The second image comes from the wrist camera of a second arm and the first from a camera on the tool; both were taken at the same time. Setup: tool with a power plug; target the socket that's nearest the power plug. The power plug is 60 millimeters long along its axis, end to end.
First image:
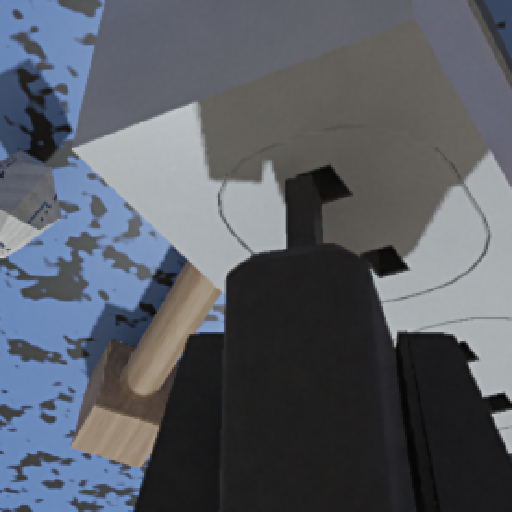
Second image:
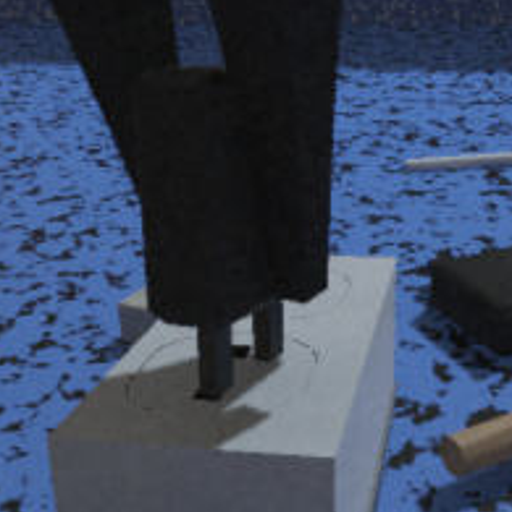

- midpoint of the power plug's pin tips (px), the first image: (318, 228)
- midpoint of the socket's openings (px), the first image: (356, 225)
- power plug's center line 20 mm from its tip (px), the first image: (325, 353)
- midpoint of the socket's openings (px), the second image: (224, 370)
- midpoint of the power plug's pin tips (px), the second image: (244, 373)
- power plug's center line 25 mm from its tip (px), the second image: (240, 252)
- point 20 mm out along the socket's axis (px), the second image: (219, 277)
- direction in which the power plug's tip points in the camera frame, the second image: [0.02, 0.95, 0.31]
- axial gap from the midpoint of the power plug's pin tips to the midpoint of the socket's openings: 0.9 mm
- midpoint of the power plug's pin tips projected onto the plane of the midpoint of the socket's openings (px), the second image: (244, 377)
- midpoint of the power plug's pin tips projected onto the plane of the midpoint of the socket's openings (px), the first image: (318, 223)
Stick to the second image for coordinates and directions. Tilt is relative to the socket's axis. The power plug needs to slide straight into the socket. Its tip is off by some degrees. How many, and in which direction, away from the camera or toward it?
3 degrees, toward the camera.
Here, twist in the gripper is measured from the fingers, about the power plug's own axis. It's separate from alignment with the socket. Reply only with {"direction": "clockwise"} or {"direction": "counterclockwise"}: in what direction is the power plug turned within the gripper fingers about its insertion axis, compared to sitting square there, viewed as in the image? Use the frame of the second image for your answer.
{"direction": "counterclockwise"}
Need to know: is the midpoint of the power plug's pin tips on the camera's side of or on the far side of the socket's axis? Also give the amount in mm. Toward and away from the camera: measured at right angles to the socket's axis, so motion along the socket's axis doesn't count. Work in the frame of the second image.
4.3 mm to the camera's side
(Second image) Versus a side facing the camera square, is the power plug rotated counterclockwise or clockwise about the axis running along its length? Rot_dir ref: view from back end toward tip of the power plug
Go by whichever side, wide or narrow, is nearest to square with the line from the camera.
clockwise
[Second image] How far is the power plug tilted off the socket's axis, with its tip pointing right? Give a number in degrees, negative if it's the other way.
-1
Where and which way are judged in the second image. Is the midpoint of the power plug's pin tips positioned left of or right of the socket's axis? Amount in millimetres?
4.0 mm right
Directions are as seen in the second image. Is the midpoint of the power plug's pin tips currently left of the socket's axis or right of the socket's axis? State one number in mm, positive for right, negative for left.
4.0
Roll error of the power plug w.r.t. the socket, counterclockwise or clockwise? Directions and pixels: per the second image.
clockwise
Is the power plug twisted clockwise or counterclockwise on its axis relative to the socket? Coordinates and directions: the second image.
clockwise
